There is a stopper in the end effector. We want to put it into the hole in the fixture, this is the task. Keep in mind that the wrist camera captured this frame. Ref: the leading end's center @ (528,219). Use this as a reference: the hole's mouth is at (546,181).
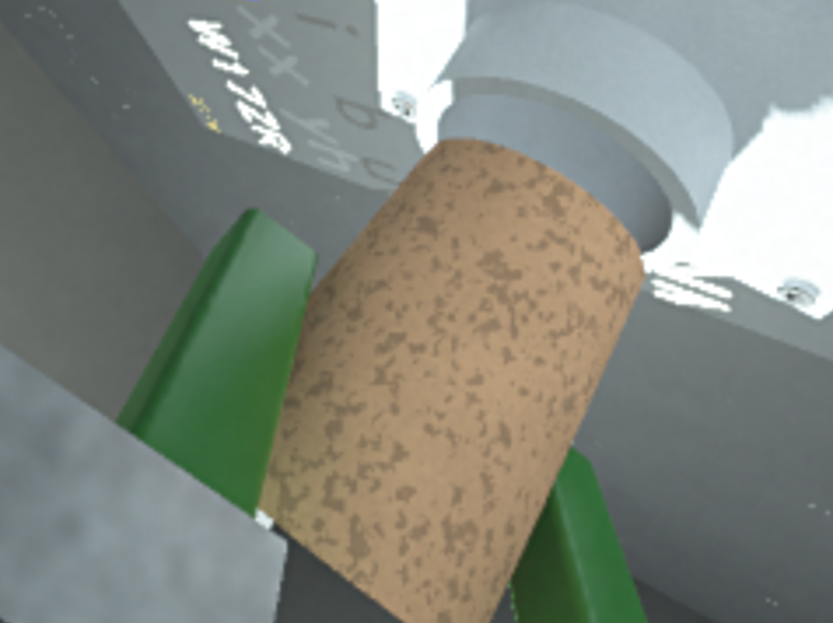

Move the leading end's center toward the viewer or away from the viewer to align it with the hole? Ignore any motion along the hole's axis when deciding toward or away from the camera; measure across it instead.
away
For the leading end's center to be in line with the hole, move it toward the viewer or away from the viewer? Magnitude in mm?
3 mm away
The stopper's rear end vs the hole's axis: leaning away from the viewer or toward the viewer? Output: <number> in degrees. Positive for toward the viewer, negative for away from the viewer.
-3
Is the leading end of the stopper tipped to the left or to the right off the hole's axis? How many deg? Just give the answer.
3° right
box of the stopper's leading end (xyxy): [426, 138, 644, 294]
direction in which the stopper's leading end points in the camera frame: [0.55, -0.73, 0.41]
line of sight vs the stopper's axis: 67°
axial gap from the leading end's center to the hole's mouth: 8 mm
